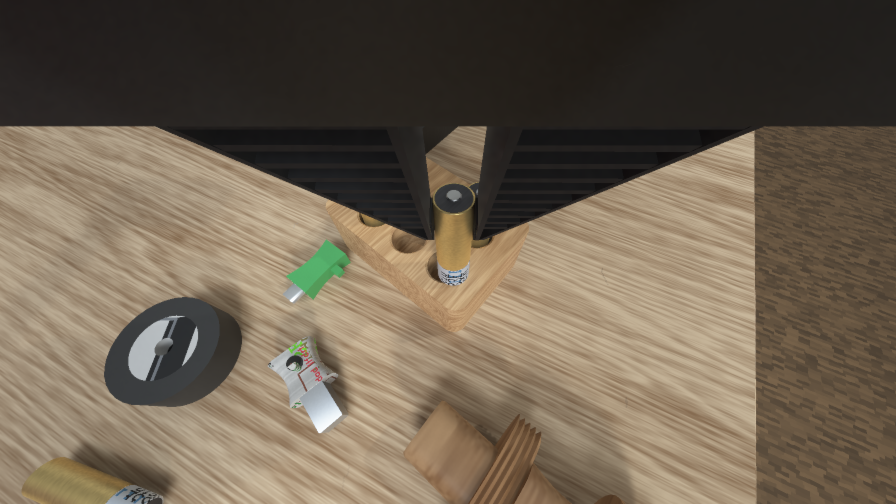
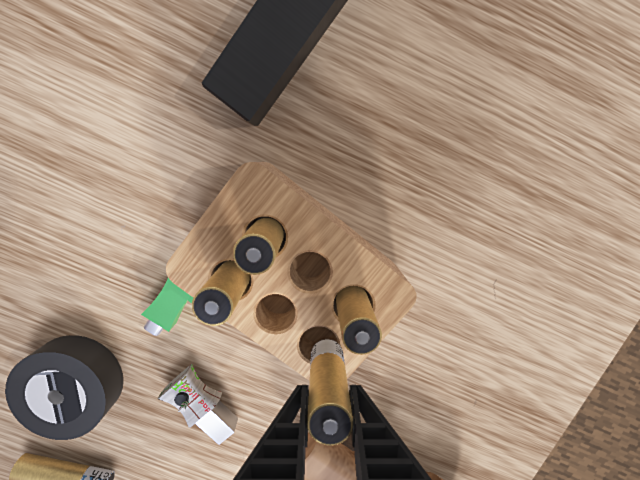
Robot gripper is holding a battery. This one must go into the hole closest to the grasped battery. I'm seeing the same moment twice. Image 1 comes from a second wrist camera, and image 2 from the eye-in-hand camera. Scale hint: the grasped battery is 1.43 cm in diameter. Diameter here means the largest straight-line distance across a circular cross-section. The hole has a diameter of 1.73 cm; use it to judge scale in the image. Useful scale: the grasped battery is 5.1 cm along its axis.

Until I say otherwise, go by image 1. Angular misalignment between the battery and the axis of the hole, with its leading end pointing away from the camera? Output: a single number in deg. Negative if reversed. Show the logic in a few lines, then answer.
Leading end at (453, 272)
50 mm back along its center line: (453, 197)
If it were straight, that would be at (456, 206)
The difference has a component of 8.7 px away from the camera
At about 2.44 px/mm, that's 8.7 / 2.44 = 3.6 mm
Its tail end leans asin(3.6 / 50) = 4° that way, so its leading end points towards the camera
So: -4
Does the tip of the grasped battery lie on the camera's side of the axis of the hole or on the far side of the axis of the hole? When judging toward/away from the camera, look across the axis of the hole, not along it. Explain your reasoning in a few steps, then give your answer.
Image 1: leading end at (453, 272), hole at (445, 264)
Image 2: leading end at (327, 354), hole at (318, 345)
Let g be the gap along the axis, d the offset away from image 1's camera, and s the offset to the right in image 1
s ≈ 3.8 mm
In image 1 it looks -3.5 mm out along the axis: 0.45 g + 0.89 d - 0.03 s = -3.5
In image 2 it looks 4.0 mm out along the axis: 0.46 g - 0.89 d + 0.02 s = 4.0
Solving: g = 0.6 mm, d = -4.1 mm
So: camera's side
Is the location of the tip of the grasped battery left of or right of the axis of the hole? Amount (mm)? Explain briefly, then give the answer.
Leading end at (453, 272), hole at (445, 264)
Gap along the axis ≈ 0.6 mm
Pushed straight in, it lands at (453, 272)
Its miss has a component of 8.1 px right
Scale that way ≈ 2.13 px/mm
Offset = 8.1 / 2.13 = 3.8 mm
So: 3.8 mm right
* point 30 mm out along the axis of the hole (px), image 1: (445, 230)
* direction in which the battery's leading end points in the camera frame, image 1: [0.01, 0.54, 0.84]
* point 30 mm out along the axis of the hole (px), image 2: (319, 385)
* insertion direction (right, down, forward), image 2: [-0.02, -0.20, 0.98]
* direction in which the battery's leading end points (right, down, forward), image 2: [0.00, -0.13, 0.99]
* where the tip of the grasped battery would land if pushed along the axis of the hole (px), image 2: (327, 354)
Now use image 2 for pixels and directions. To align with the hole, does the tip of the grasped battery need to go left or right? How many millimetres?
3.6 mm left
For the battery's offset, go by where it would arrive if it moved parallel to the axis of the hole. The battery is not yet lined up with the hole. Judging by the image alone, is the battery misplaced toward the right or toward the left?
Toward the right
